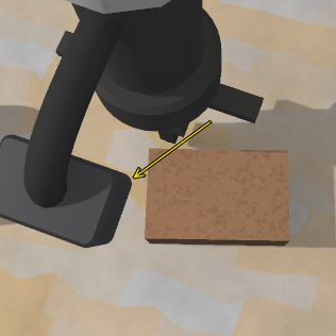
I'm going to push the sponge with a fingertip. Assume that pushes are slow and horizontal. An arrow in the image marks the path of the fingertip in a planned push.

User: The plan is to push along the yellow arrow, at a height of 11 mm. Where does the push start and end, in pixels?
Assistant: From [210, 122] to [134, 177]

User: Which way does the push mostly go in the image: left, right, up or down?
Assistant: left

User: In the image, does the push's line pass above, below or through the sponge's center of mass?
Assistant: Above it

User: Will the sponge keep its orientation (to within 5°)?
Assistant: No.
